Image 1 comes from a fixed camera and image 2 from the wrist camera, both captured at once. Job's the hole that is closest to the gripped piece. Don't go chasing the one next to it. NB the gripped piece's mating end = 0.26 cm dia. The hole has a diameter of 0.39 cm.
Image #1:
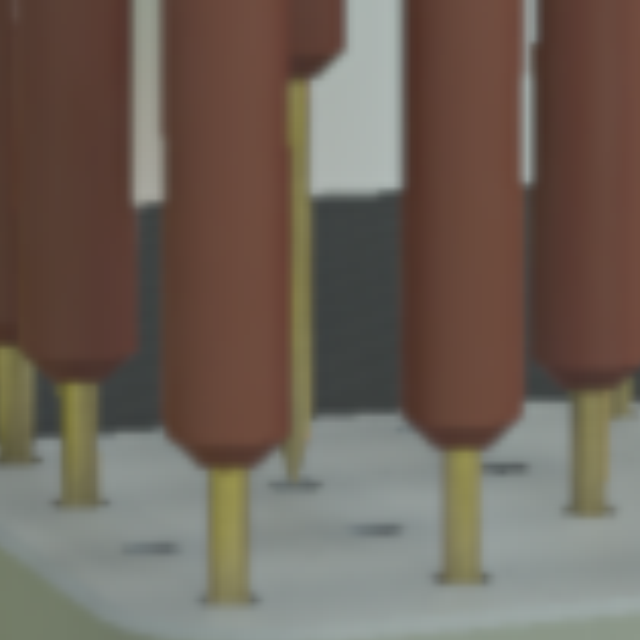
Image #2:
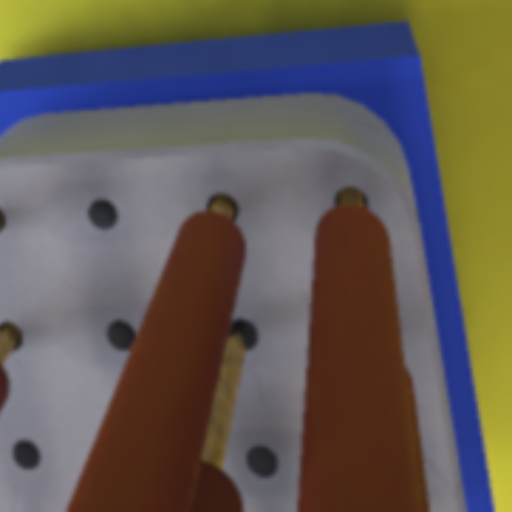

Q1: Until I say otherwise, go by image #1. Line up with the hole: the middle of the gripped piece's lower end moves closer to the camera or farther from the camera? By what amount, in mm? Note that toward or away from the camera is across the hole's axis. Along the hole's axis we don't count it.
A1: Farther, 0.5 mm

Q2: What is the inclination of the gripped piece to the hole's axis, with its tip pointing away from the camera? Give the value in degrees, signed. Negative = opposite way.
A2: 0.6

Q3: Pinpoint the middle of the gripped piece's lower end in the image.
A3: (293, 484)

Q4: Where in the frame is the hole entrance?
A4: (295, 485)

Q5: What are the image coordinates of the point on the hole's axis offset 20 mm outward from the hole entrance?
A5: (293, 195)

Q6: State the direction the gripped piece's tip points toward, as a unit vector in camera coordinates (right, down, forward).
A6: [-0.01, 0.98, 0.18]

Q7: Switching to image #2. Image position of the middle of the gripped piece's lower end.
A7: (238, 333)

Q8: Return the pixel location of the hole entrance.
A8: (242, 334)

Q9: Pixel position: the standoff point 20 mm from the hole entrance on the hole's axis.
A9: (222, 437)

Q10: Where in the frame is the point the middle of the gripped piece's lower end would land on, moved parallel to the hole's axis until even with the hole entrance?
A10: (238, 332)

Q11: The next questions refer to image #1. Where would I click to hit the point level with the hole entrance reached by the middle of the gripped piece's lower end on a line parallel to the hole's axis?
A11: (293, 486)
